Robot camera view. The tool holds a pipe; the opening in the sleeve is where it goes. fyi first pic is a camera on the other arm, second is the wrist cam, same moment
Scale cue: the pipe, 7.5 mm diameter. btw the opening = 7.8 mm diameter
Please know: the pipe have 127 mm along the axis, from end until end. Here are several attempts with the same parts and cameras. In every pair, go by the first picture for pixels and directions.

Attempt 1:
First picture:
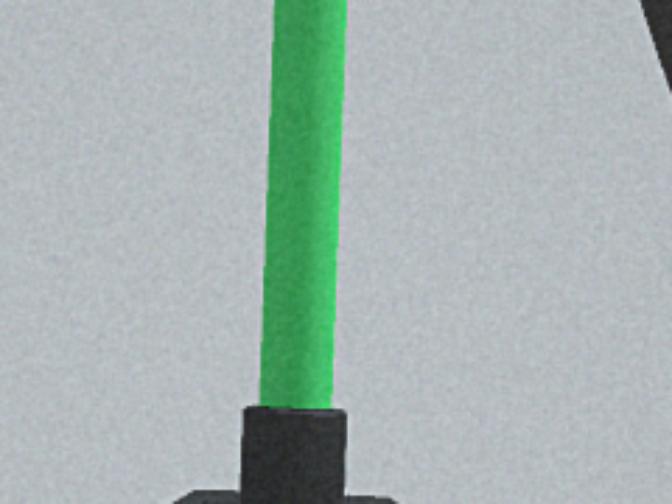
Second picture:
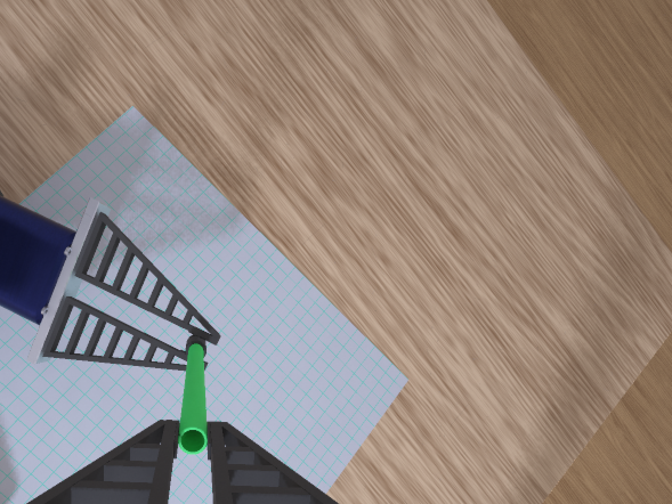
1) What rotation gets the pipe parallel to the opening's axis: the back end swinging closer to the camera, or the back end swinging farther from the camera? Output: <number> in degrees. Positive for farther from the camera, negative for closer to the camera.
0

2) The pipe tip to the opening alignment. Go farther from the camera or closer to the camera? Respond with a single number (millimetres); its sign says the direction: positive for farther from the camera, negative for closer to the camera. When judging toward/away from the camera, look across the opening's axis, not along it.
0.0

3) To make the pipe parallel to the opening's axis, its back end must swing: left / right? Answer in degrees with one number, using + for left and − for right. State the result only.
0

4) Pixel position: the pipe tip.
(295, 406)

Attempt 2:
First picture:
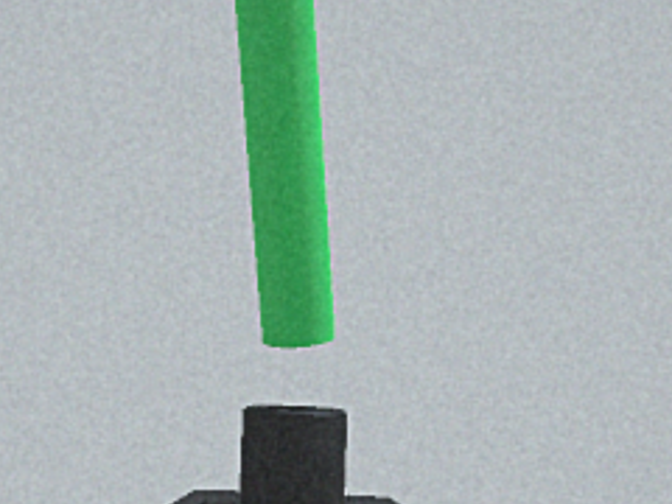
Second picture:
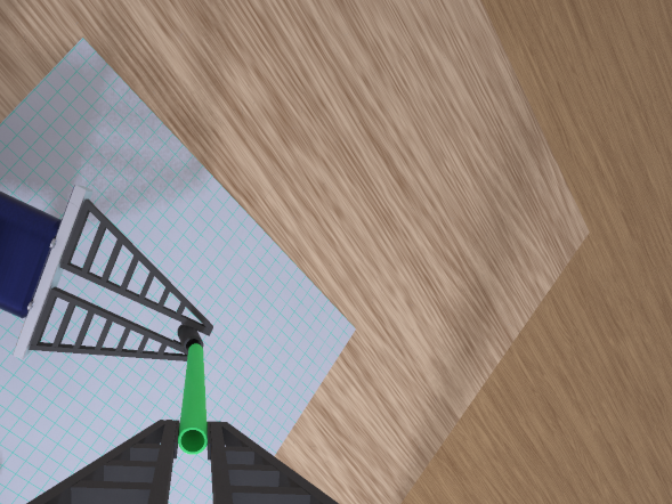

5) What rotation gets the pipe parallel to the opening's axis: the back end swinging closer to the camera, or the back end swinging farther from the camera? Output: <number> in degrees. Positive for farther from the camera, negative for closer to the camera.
14

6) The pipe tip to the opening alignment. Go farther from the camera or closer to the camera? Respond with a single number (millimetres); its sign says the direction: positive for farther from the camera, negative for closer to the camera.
-0.1

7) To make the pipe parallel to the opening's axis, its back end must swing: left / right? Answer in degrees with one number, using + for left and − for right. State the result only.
-6

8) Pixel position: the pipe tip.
(298, 338)

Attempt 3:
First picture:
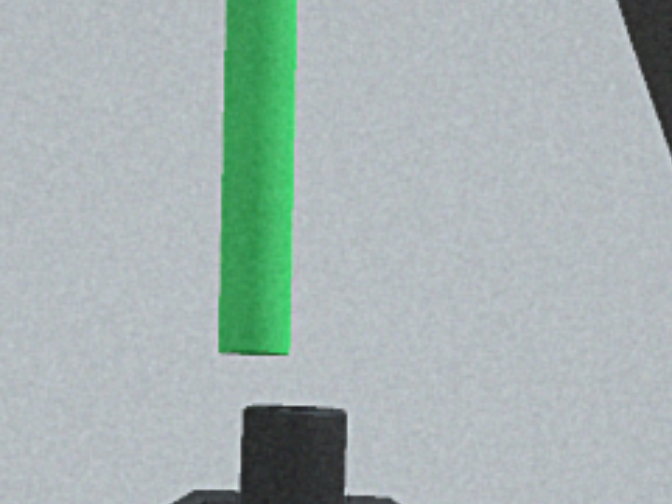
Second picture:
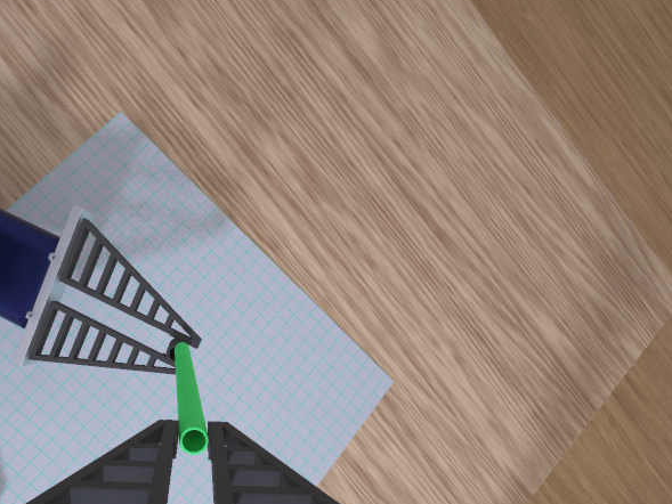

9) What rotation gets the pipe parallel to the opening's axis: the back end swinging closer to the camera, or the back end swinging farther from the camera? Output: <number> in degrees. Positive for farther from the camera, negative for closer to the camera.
-3

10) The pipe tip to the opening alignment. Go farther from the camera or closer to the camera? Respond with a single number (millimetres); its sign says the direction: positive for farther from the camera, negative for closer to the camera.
-1.5

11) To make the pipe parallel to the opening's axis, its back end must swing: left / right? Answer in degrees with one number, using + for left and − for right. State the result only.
-1

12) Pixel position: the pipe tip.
(254, 353)

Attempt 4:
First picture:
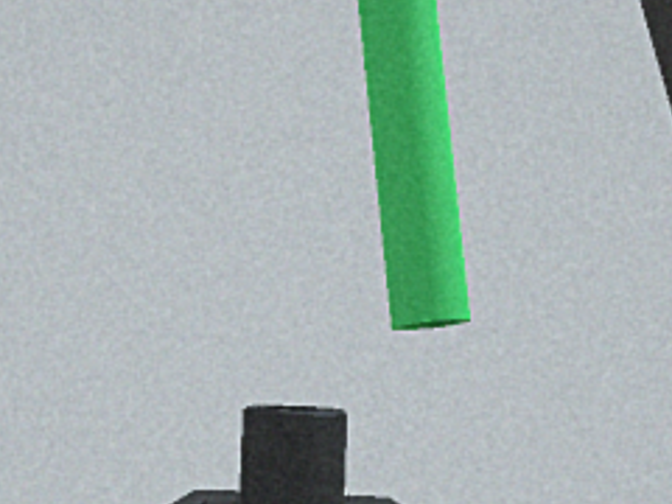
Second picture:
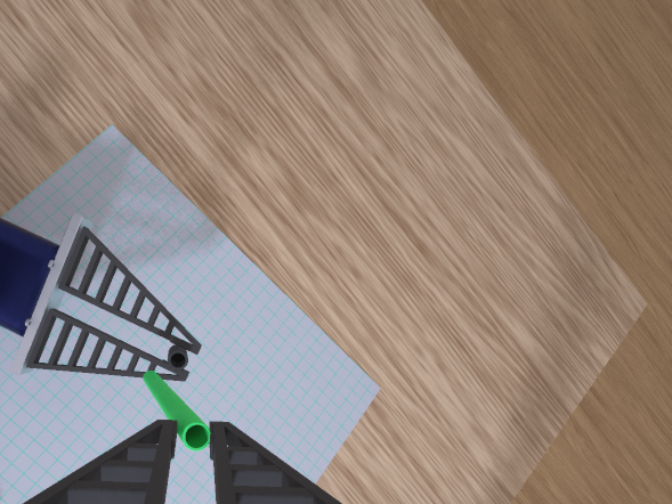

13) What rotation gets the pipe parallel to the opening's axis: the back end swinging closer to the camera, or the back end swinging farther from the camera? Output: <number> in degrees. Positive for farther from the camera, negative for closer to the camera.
-5

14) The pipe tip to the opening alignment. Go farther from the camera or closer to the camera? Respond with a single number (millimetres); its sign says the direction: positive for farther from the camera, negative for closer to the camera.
9.0

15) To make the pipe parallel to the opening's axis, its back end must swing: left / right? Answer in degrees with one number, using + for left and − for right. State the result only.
-8

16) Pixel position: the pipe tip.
(430, 324)

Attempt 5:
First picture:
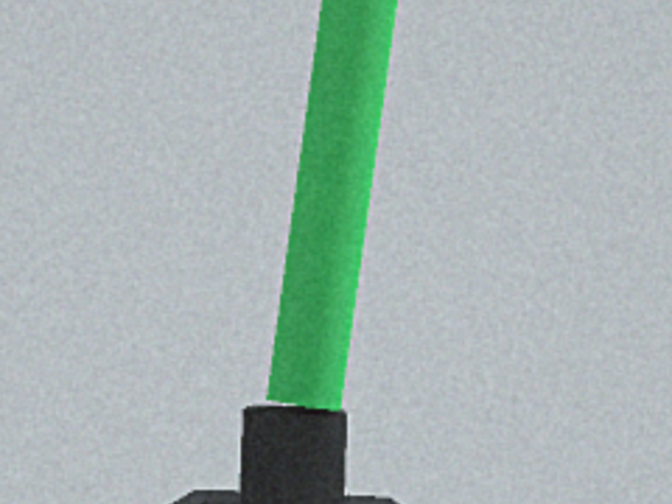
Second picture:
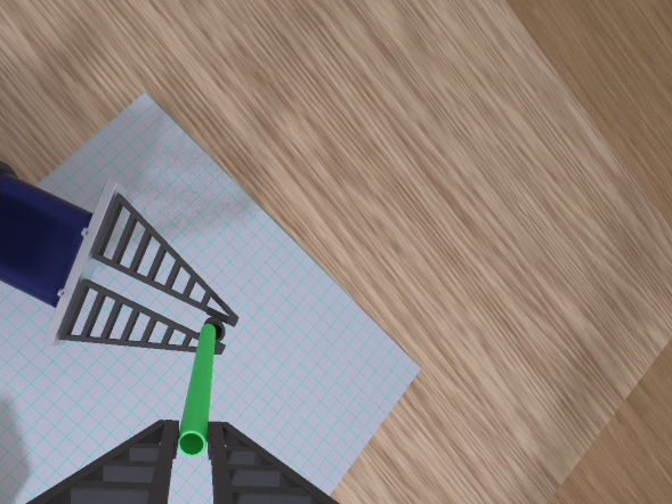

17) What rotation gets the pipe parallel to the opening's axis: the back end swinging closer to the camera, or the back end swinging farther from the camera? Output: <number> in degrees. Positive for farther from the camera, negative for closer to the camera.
1

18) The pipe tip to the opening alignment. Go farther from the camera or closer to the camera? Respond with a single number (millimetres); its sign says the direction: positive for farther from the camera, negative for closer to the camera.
3.2

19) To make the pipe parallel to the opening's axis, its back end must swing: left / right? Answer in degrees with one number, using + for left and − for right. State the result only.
6

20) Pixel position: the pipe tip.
(303, 404)

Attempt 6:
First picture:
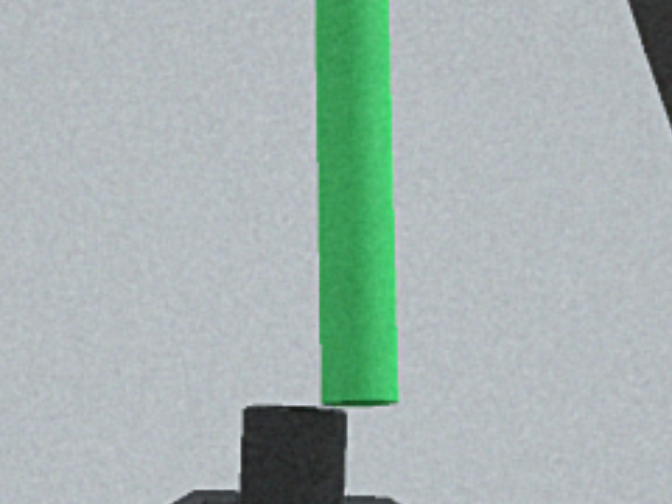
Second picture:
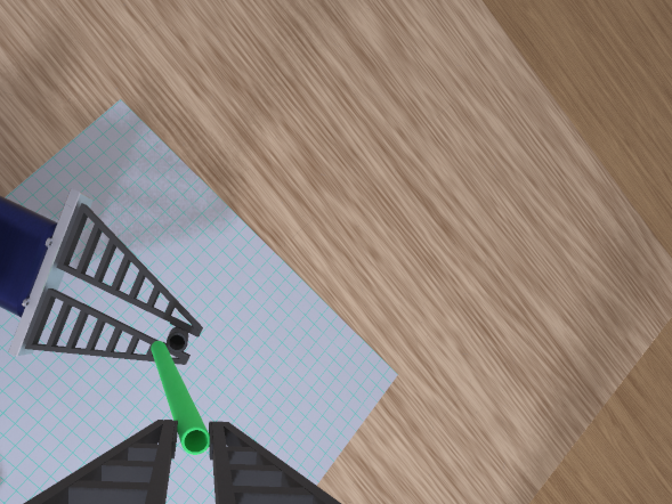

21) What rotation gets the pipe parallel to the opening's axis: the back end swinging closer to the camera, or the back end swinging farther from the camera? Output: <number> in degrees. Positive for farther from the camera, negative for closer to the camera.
-8

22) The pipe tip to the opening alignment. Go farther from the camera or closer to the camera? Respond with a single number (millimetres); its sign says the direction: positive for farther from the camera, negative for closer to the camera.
7.1

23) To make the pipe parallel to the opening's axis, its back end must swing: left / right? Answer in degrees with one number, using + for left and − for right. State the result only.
-3

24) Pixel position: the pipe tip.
(359, 403)
